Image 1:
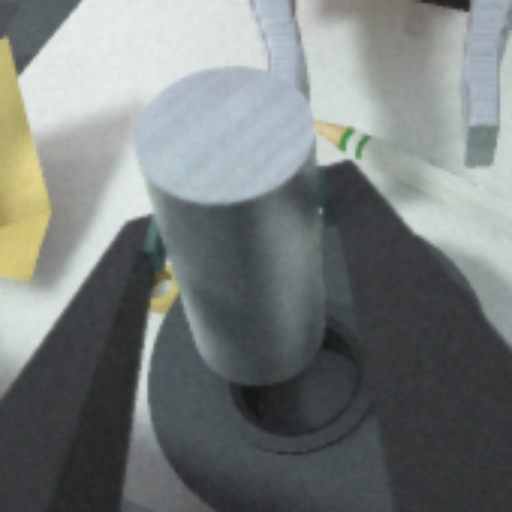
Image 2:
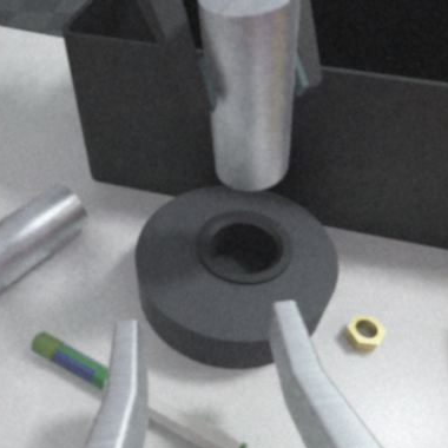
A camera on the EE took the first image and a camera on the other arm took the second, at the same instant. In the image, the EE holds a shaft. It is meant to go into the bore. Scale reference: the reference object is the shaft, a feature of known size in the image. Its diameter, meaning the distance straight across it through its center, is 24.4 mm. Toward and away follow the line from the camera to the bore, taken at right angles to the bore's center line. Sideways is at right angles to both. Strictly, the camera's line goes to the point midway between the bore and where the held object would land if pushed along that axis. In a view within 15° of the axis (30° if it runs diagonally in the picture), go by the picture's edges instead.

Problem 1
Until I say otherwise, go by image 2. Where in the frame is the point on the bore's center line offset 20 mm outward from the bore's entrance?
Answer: (250, 207)

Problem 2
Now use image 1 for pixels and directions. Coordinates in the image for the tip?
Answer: (259, 326)

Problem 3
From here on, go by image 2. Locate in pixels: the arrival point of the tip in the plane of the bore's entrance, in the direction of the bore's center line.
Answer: (239, 235)

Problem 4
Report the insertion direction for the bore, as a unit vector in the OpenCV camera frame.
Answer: [0.00, 0.60, 0.80]

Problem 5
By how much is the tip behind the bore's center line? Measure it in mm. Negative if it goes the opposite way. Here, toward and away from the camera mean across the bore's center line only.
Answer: 4.2

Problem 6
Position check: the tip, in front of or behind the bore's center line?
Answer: behind

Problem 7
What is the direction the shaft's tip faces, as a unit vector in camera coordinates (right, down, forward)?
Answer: [0.15, 0.53, 0.84]

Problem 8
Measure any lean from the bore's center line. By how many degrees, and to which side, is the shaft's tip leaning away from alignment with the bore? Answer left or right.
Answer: 7.5 degrees, right

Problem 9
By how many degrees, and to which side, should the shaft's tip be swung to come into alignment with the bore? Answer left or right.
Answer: 7.5 degrees, left

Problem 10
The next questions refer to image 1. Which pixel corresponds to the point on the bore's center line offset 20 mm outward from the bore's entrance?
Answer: (275, 337)

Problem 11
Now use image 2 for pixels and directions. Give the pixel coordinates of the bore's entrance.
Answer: (244, 243)

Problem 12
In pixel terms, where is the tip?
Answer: (251, 164)

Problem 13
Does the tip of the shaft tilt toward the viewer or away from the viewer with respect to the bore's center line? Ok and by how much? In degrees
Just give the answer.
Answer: 6.3° away

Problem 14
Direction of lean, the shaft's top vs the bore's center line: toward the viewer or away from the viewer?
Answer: toward

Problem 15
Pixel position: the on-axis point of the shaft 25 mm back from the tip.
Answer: (250, 101)

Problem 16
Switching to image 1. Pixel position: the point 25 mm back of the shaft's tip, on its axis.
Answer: (246, 255)

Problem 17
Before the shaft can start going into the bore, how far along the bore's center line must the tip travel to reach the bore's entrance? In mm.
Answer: 35.8 mm

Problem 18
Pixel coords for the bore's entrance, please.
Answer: (295, 371)

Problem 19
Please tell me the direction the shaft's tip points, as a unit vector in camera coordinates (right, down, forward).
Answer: [0.11, 0.69, 0.72]

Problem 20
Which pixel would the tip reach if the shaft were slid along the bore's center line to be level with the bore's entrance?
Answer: (298, 390)
